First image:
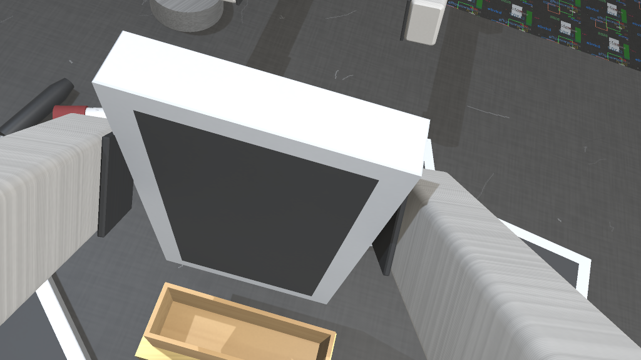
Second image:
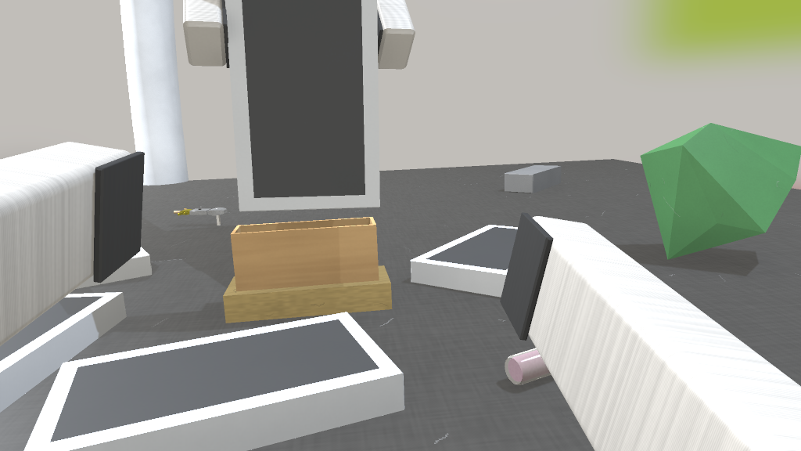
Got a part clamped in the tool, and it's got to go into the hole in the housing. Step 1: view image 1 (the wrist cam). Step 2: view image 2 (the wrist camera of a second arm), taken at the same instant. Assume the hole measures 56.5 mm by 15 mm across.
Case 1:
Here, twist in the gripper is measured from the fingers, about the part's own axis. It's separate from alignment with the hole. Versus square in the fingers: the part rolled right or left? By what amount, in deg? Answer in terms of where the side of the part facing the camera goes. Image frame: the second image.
Left, 8 deg

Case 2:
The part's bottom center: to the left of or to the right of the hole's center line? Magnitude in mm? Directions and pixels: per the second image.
Right, 2.9 mm

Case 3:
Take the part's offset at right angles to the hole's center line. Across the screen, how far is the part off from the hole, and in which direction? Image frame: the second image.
2.9 mm to the right

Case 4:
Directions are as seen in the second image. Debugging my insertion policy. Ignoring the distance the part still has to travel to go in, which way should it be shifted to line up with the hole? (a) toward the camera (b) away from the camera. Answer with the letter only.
b
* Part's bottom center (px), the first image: (252, 266)
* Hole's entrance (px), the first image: (243, 333)
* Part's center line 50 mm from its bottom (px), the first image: (258, 203)
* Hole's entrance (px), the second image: (305, 225)
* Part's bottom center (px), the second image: (311, 207)
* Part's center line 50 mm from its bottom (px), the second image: (305, 73)
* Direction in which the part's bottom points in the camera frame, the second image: [0.01, 0.98, 0.20]
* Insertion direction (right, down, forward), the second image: [0.04, 0.98, 0.21]
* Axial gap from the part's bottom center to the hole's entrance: 10.8 mm
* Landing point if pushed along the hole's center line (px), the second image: (313, 234)
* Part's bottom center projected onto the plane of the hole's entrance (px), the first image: (250, 275)
